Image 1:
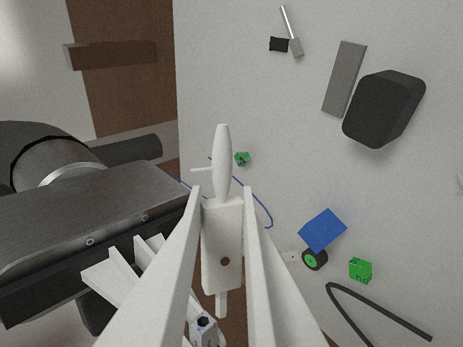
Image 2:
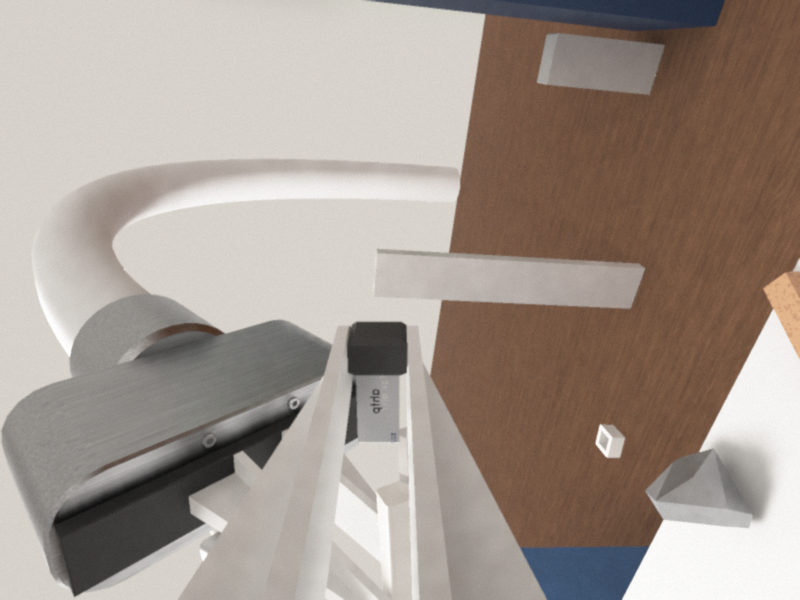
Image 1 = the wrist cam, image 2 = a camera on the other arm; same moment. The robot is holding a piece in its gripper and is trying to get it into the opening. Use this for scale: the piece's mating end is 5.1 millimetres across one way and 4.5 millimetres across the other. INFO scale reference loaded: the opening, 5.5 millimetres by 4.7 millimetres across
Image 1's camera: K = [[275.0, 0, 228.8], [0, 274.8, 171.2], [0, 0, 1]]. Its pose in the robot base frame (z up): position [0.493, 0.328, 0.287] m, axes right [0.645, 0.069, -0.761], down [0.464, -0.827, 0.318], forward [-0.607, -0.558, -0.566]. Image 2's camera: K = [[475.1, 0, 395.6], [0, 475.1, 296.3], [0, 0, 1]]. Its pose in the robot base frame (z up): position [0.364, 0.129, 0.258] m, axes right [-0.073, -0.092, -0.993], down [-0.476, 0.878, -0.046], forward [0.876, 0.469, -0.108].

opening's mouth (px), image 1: [203, 321]
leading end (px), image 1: [221, 313]
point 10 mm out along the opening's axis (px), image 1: [202, 304]
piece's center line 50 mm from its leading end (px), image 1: [221, 211]
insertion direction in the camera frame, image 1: [-0.02, 0.92, 0.40]
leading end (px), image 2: [406, 432]
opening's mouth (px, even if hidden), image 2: [379, 432]
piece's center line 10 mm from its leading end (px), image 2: [408, 468]
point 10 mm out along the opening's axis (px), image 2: [379, 469]
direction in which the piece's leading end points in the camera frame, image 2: [-0.04, -0.96, -0.28]
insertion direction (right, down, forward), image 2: [0.00, -0.95, -0.32]
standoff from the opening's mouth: 3.1 mm
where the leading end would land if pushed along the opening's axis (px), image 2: [407, 420]
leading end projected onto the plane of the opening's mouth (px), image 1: [221, 318]

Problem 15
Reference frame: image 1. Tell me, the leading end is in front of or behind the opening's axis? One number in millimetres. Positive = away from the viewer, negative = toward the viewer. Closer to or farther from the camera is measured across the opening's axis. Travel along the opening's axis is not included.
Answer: 0.8

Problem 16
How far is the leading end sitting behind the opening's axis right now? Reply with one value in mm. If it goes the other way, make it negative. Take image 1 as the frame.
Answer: 0.8

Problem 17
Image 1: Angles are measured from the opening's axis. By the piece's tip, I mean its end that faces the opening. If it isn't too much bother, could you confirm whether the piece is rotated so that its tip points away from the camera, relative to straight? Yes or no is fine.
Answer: No

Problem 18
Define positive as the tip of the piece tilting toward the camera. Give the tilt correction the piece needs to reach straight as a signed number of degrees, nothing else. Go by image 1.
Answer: -4

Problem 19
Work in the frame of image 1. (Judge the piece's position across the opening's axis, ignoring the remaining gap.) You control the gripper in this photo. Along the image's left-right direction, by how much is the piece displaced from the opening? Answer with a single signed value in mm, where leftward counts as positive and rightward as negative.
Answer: -7.8 mm

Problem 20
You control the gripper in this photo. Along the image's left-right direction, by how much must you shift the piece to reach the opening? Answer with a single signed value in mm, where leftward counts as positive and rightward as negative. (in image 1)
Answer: +7.8 mm

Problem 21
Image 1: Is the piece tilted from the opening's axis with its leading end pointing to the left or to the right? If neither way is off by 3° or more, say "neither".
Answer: neither

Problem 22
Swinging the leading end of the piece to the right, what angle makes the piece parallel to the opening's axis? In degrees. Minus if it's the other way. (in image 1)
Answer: 0

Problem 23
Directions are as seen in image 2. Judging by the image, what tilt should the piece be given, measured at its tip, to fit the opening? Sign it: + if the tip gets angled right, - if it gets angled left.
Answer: 2°

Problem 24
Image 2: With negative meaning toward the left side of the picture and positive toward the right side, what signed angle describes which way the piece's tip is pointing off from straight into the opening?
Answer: -2°

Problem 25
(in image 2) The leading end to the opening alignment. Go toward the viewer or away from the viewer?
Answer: toward
